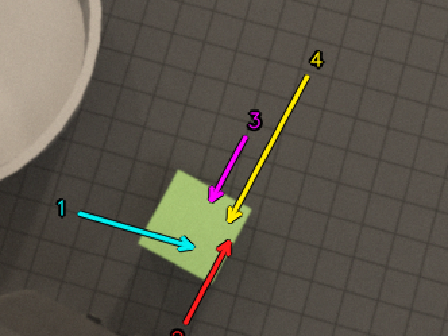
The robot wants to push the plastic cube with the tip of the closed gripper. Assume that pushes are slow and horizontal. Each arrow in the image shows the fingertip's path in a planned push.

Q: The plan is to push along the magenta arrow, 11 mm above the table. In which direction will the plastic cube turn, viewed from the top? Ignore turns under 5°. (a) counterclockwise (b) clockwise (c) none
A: c
